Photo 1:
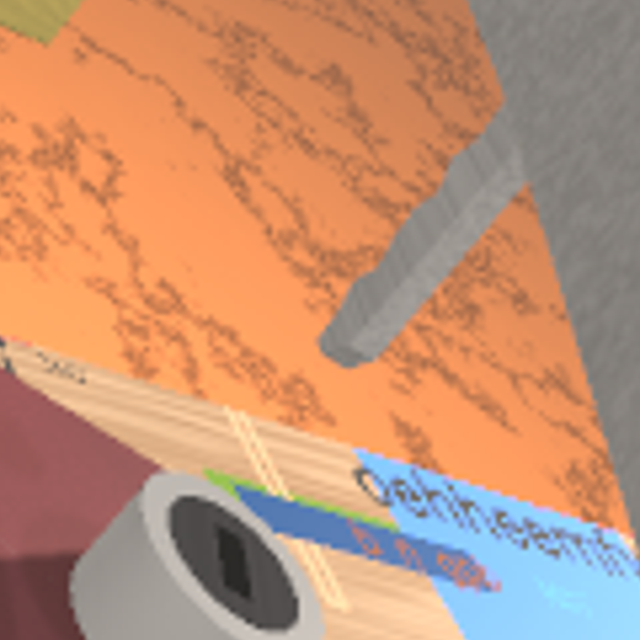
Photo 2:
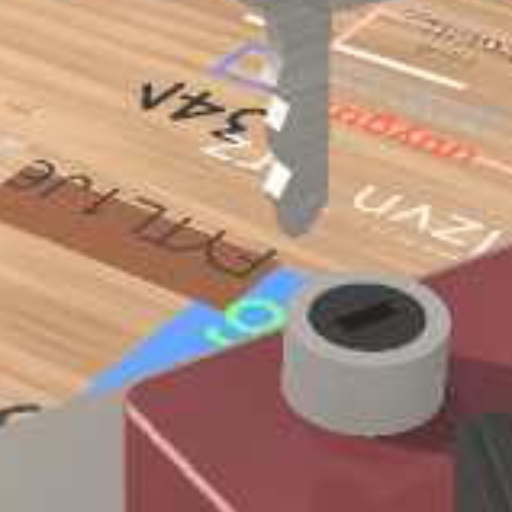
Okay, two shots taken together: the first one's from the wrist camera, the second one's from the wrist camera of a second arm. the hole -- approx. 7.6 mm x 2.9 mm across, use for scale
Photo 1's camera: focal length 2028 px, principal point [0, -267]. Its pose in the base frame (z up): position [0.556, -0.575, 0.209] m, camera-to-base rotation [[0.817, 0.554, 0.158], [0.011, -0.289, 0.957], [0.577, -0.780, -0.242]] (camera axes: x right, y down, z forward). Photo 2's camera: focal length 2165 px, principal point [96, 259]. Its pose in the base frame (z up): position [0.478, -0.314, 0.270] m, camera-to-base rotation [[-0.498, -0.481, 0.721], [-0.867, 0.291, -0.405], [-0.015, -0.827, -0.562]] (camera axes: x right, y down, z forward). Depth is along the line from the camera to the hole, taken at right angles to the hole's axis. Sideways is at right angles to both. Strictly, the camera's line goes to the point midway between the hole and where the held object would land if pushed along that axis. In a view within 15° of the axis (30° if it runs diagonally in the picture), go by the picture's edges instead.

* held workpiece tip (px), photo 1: [331, 354]
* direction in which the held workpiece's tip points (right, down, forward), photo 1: [-0.58, 0.79, 0.21]
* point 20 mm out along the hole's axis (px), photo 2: [377, 165]
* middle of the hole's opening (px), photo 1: [233, 562]
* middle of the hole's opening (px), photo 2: [367, 316]
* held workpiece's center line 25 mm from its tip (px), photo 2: [293, 24]
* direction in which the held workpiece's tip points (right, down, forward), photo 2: [0.05, 0.82, 0.58]
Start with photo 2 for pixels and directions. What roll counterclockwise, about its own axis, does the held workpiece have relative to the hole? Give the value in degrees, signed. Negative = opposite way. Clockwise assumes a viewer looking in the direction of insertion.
1
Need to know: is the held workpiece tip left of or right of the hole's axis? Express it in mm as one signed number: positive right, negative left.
-8.6
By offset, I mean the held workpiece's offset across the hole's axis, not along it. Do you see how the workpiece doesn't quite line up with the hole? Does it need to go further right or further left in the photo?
It needs to go further right.
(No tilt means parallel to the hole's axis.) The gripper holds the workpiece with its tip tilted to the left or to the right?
The tip is tilted to the right.
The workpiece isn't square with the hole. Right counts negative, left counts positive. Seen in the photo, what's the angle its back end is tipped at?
2°
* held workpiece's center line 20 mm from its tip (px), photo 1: [479, 179]
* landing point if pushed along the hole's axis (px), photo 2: [287, 344]
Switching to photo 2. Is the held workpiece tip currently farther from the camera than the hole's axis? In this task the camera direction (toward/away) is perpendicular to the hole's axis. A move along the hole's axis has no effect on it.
no
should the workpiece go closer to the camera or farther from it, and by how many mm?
farther from the camera, 6.2 mm
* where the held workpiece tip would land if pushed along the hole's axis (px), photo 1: [222, 479]
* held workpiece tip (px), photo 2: [292, 229]
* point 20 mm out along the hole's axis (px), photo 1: [386, 390]
